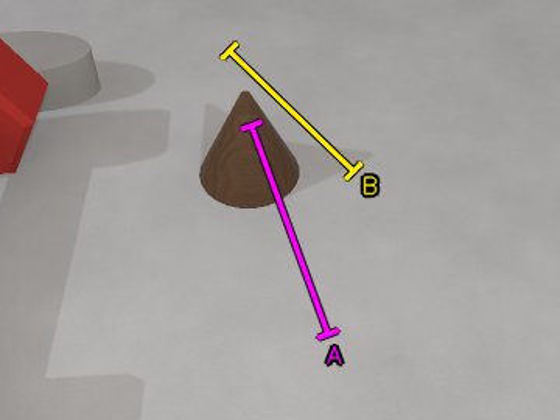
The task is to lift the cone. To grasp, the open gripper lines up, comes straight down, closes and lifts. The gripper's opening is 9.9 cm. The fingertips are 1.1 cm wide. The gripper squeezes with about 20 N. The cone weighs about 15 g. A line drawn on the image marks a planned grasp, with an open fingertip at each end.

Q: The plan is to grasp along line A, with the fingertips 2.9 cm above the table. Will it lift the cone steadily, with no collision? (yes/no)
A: no
